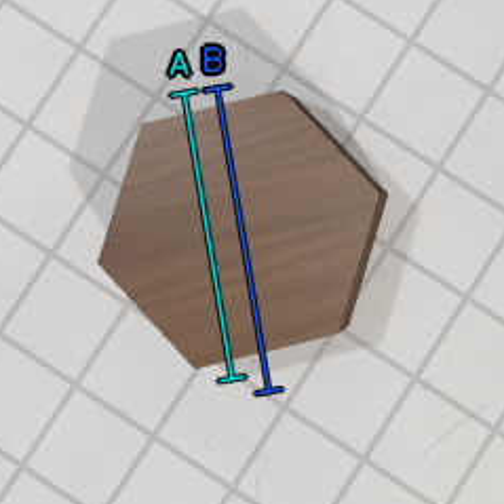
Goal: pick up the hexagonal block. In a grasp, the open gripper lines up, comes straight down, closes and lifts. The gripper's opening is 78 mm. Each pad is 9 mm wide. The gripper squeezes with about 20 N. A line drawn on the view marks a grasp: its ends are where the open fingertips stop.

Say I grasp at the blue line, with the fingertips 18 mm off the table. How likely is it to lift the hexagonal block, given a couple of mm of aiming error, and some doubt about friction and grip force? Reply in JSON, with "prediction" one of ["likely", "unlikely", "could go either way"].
{"prediction": "unlikely"}
